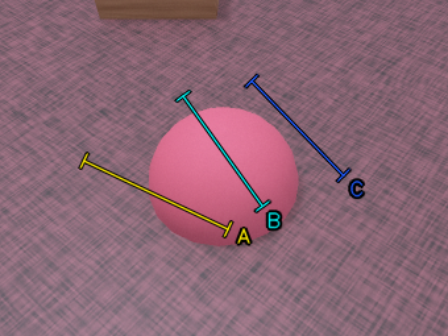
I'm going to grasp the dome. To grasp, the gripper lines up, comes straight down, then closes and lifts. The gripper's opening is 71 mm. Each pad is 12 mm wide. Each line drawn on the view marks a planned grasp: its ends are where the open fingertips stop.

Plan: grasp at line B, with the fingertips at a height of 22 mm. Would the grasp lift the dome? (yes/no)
no
